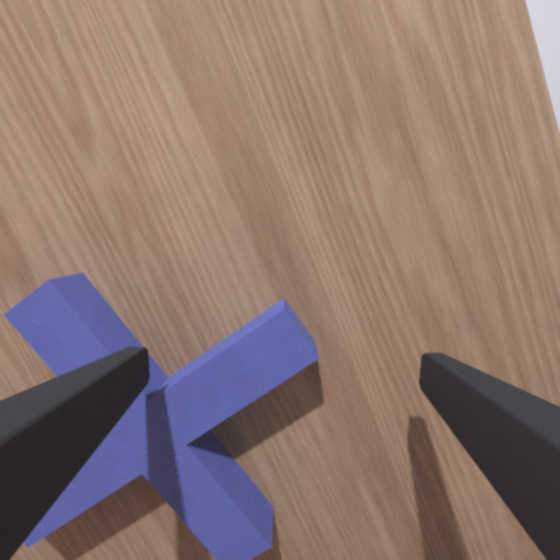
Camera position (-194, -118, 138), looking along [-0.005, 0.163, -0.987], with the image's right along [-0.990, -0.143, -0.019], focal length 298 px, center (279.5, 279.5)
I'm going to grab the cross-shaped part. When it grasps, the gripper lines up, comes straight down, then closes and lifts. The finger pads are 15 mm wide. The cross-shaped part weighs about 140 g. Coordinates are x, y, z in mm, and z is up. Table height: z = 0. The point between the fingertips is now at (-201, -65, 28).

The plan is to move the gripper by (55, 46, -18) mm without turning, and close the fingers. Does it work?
Yes.

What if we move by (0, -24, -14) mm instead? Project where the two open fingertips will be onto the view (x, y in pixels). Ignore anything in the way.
(167, 297) and (418, 301)
